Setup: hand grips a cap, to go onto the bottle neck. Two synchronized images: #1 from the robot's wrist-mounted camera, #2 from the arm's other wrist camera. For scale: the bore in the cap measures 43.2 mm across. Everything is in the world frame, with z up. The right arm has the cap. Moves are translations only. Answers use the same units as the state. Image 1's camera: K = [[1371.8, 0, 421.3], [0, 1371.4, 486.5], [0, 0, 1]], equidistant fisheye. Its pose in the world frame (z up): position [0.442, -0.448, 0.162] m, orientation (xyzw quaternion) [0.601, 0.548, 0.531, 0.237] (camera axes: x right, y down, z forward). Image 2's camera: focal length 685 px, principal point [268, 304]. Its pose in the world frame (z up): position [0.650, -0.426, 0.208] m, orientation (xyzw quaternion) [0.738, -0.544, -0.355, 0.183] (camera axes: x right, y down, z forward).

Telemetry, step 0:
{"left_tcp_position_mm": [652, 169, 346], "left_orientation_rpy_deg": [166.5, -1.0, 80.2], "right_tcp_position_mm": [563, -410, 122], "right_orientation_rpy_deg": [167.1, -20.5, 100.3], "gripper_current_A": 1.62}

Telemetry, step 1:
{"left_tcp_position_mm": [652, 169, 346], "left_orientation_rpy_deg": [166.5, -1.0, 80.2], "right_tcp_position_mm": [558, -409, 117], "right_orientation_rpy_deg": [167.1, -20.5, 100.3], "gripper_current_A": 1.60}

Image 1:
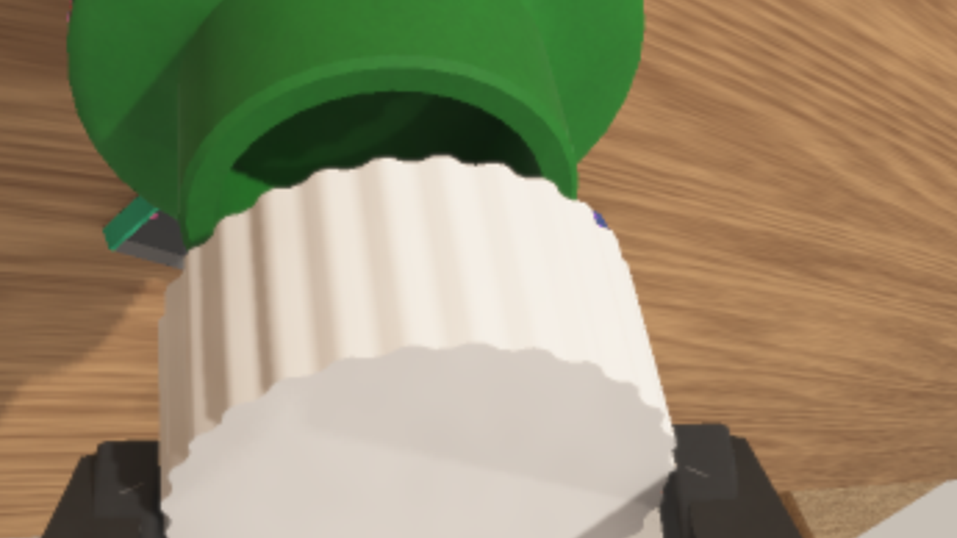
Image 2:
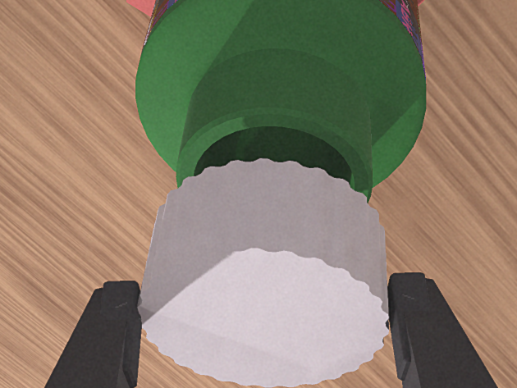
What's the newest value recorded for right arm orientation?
[167.1, -20.5, 100.3]
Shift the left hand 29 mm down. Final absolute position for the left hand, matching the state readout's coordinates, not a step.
[652, 169, 317]
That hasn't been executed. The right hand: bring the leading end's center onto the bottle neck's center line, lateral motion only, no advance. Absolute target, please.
[558, -409, 117]
